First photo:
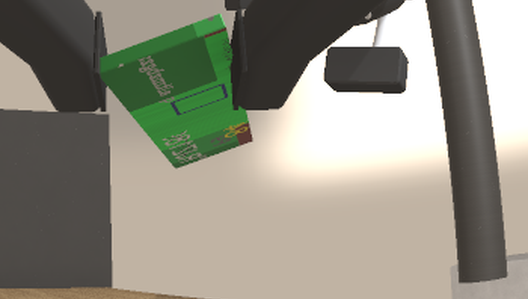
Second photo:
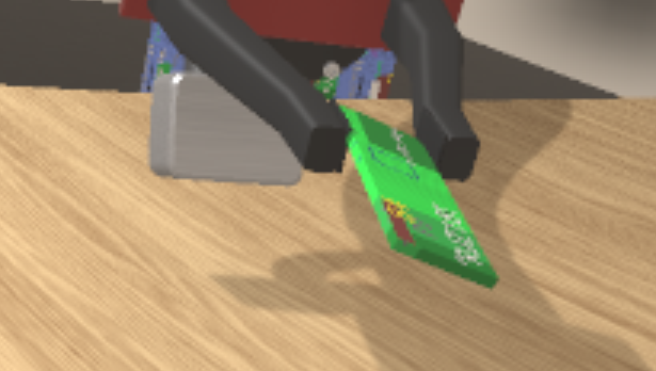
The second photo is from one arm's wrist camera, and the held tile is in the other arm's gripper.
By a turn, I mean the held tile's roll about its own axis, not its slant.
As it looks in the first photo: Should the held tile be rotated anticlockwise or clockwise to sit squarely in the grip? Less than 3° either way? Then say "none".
clockwise
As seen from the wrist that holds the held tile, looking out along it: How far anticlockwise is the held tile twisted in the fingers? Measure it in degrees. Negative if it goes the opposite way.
17
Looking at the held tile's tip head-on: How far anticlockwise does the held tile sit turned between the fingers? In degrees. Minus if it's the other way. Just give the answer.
-17
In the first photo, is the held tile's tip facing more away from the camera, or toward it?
away
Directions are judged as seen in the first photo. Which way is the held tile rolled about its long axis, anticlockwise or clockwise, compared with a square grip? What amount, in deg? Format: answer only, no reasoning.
anticlockwise, 17°
